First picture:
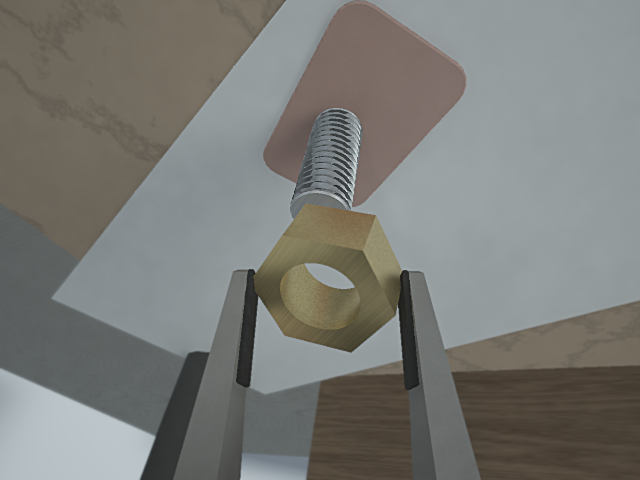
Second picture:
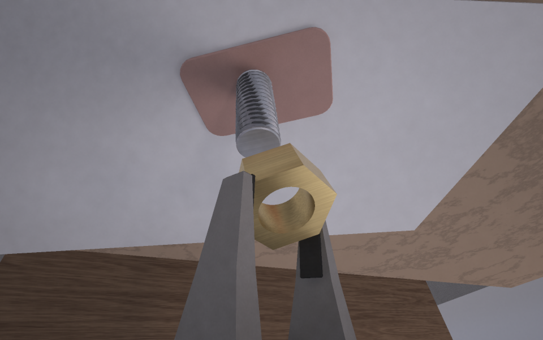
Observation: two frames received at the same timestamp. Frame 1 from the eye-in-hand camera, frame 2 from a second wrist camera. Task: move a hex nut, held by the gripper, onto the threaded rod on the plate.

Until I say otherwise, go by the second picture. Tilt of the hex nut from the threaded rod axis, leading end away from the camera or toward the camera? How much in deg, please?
away, 17°
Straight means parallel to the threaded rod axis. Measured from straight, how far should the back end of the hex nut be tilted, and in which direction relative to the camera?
17°, away from the camera
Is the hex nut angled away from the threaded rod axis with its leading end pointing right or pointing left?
left
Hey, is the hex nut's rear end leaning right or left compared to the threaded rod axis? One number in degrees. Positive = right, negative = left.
8
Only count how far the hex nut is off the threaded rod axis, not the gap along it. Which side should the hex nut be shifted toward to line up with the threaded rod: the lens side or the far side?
the lens side
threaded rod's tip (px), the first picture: (319, 214)
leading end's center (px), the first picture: (336, 259)
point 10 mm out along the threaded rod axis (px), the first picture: (315, 234)
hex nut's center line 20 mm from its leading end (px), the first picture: (319, 297)
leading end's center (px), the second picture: (276, 184)
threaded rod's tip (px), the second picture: (258, 145)
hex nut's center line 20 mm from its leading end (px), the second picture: (286, 210)
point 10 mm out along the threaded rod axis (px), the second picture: (259, 159)
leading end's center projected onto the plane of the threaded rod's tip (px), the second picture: (272, 152)
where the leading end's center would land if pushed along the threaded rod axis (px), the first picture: (343, 214)
